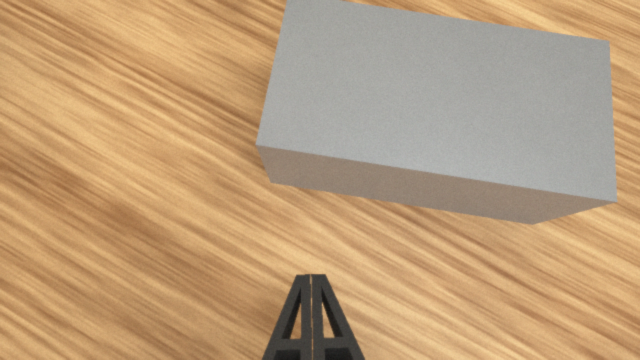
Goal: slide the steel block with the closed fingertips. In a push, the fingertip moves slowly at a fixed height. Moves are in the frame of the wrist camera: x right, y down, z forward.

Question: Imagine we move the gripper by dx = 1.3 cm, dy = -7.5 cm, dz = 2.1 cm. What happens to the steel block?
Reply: It slides, and turns clockwise by about 45° (seen from above).
